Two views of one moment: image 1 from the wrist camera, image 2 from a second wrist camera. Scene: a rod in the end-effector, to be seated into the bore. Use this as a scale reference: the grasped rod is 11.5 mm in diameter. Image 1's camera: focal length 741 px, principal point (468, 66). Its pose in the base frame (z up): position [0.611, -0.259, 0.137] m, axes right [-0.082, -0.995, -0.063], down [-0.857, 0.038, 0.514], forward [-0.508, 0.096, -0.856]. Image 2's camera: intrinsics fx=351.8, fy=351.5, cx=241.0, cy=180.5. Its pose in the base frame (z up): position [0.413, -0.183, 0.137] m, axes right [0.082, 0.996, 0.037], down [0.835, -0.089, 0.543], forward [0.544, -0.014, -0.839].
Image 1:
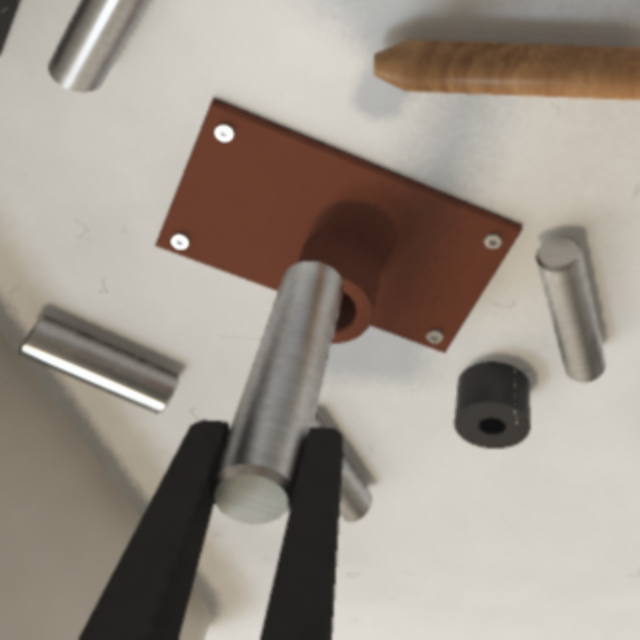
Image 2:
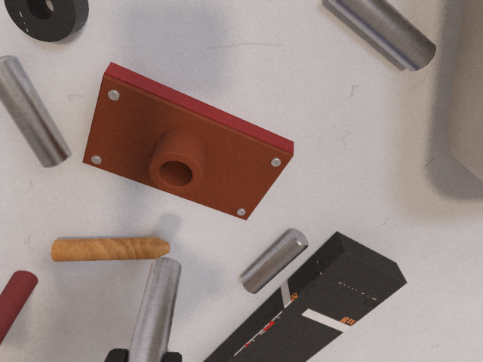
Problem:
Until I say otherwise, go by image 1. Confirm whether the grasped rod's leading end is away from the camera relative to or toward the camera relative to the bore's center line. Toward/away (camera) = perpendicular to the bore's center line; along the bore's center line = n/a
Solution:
toward

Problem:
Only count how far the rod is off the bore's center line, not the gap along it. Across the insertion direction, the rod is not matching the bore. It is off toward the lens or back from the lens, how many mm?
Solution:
Toward the lens, 25.8 mm.
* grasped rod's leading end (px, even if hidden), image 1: (313, 283)
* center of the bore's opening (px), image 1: (329, 311)
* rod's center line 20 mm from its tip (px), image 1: (289, 366)
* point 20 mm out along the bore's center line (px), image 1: (312, 380)
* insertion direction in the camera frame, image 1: [0.00, -0.40, 0.92]
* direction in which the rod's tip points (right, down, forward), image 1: [0.00, -0.40, 0.92]
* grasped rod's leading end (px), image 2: (167, 264)
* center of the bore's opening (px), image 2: (175, 174)
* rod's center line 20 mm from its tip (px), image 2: (156, 314)
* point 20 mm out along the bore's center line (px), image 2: (165, 213)
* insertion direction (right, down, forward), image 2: [0.03, -0.65, 0.76]
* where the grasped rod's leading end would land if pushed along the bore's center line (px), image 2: (176, 222)
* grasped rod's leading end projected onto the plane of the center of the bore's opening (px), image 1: (333, 214)

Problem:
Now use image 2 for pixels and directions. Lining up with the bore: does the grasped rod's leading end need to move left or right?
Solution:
left

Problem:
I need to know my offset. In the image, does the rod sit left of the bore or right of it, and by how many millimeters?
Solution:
Right of it, 4.8 mm
